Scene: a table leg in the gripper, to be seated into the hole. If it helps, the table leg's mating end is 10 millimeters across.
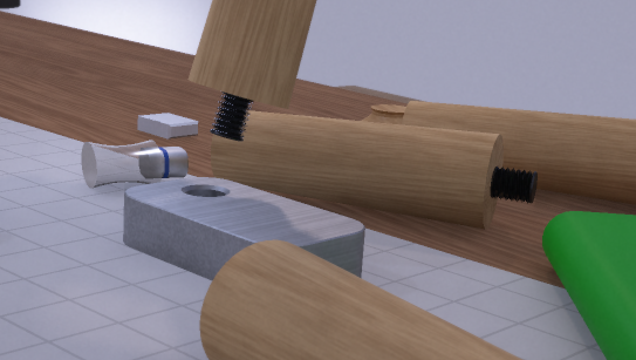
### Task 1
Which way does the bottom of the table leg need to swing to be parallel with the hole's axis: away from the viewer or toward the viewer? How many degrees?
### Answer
Away, 7 degrees
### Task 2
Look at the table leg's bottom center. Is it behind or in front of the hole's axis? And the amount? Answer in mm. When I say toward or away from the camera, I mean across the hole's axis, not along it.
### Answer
Behind, 6.0 mm
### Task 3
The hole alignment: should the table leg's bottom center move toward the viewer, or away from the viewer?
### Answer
Toward
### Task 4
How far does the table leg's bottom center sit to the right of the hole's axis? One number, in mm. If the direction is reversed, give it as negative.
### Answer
5.0
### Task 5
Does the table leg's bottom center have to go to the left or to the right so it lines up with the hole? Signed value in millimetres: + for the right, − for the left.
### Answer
-5.0
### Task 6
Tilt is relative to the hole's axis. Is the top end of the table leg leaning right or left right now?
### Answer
Right
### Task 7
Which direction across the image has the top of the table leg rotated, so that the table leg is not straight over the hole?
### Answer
Right
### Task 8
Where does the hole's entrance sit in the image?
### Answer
(205, 190)
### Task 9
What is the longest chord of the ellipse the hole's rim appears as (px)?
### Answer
42 px
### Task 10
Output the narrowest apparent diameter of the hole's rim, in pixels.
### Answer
10 px
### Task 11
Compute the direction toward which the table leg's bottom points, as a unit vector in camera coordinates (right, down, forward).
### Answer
[-0.28, 0.95, 0.15]
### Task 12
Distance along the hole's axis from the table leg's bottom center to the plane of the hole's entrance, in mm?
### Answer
14.0 mm
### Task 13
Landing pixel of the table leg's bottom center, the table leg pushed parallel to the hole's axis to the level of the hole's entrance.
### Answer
(224, 186)
